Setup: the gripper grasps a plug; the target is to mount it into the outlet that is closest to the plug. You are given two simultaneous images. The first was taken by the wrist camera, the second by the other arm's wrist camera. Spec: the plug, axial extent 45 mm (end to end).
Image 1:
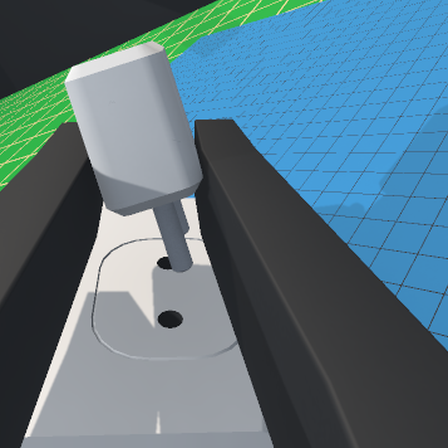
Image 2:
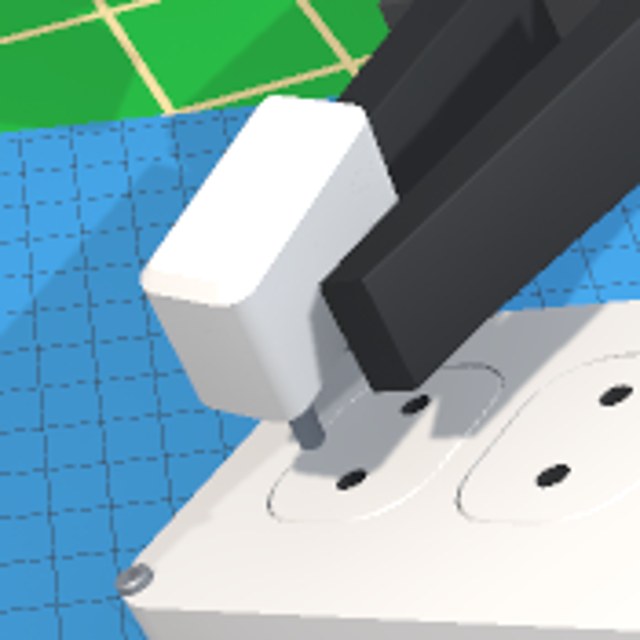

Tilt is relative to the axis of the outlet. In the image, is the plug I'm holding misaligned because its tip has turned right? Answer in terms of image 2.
No
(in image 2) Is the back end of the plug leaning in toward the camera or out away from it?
toward
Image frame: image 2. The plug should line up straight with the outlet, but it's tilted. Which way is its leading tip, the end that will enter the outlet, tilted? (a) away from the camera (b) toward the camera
a
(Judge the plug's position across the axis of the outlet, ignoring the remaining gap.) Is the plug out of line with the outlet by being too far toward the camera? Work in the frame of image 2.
No
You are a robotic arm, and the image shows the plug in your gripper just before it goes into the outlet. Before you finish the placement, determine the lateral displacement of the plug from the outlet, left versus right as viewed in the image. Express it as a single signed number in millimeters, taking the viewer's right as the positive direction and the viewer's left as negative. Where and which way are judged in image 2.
-2 mm
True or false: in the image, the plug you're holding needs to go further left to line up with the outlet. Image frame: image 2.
False
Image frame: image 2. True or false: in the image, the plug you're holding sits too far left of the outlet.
True
